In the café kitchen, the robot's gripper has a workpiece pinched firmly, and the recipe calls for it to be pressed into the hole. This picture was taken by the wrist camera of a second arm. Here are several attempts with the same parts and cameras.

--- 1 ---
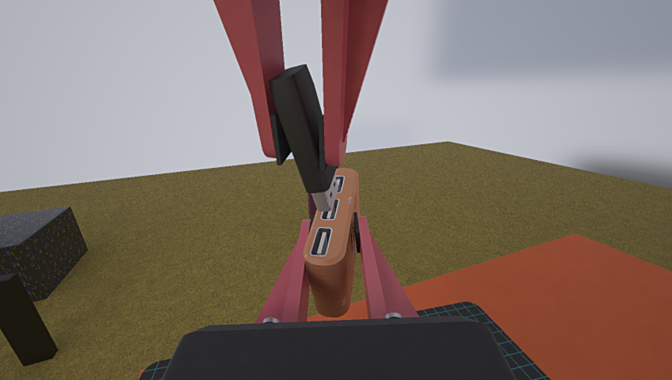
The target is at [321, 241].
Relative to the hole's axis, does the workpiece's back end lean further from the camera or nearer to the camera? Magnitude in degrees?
2 degrees further
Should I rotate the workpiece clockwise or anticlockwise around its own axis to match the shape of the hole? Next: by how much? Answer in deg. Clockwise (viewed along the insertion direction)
2 degrees anticlockwise
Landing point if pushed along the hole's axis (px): [333, 239]

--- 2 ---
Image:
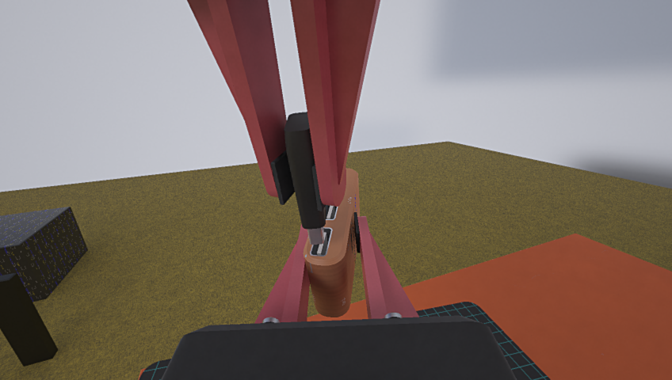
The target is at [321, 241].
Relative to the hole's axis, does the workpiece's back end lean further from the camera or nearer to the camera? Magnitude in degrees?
0 degrees
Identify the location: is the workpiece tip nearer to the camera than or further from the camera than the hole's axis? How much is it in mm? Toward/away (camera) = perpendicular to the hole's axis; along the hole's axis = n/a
2 mm nearer
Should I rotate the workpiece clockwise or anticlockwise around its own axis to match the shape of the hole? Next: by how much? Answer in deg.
11 degrees clockwise
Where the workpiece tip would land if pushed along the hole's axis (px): [319, 244]

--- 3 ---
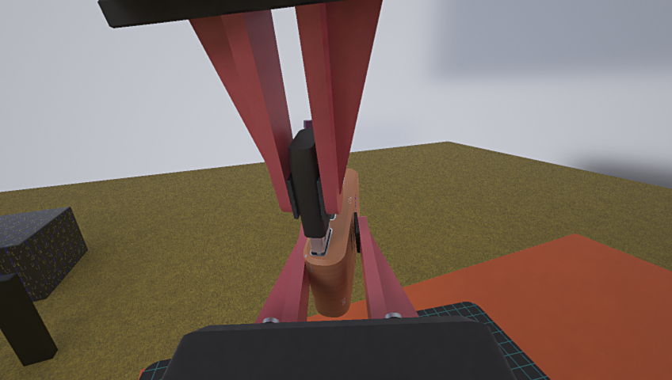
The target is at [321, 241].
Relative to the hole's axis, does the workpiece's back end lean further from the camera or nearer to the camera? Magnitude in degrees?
0 degrees
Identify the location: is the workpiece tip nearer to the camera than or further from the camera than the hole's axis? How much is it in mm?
0 mm
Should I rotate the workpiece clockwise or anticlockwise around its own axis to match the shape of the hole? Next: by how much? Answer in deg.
0 degrees
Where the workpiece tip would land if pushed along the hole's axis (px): [321, 241]

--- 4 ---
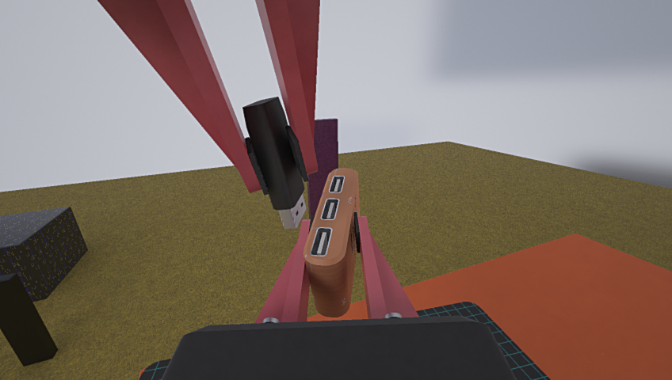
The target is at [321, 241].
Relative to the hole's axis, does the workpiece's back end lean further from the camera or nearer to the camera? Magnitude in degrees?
10 degrees further
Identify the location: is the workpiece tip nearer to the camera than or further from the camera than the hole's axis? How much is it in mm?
3 mm further
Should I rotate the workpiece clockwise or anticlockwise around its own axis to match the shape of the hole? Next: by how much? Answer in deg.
0 degrees
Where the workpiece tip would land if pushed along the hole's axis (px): [300, 239]

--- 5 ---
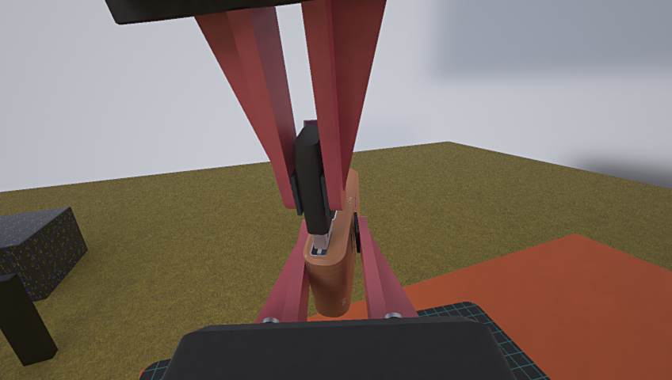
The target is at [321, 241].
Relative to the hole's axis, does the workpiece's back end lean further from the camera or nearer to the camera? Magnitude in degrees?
0 degrees
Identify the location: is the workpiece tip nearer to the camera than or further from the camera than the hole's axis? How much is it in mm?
1 mm further
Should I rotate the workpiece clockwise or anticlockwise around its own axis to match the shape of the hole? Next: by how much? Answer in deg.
0 degrees
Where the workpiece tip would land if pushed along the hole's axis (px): [324, 239]

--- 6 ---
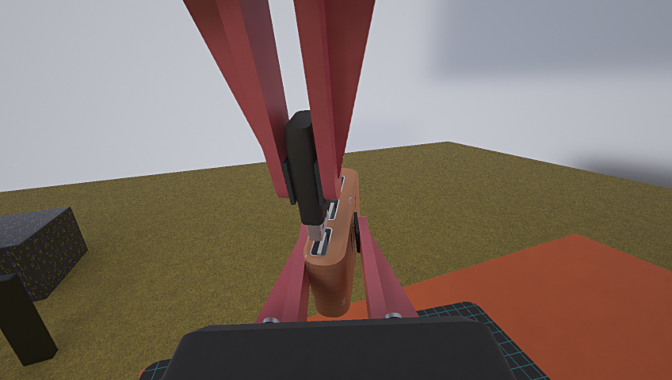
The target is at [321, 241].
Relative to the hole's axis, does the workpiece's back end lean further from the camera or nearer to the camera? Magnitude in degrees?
0 degrees
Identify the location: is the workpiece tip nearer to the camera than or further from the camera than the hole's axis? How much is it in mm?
0 mm
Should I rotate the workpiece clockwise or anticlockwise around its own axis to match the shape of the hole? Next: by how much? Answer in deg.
0 degrees
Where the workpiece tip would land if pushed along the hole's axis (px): [321, 241]

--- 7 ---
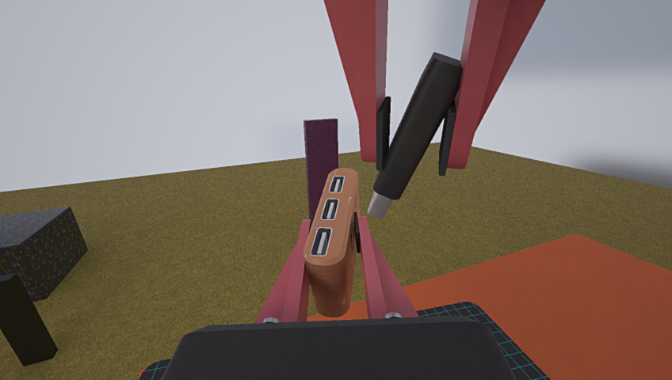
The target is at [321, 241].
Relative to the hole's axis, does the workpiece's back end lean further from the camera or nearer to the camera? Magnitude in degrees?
3 degrees nearer
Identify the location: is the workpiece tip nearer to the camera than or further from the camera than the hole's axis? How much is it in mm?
9 mm nearer
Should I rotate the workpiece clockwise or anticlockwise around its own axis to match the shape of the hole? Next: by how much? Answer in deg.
9 degrees anticlockwise
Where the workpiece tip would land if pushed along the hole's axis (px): [377, 254]

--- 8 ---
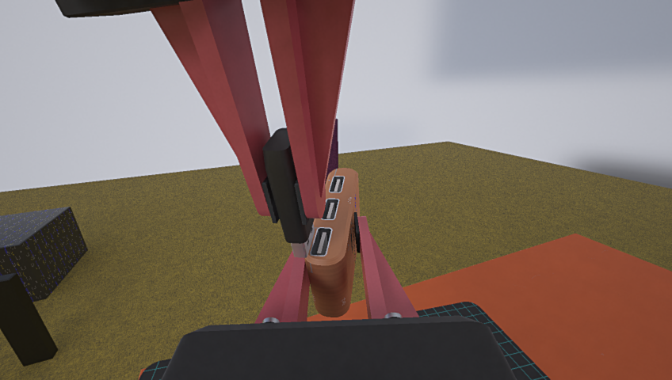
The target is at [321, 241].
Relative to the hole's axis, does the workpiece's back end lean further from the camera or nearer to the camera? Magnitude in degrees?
1 degree nearer
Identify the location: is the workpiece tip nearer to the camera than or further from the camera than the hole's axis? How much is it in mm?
3 mm nearer
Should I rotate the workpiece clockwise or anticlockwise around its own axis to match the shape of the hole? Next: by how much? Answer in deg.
1 degree clockwise
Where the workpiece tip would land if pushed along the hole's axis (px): [306, 250]
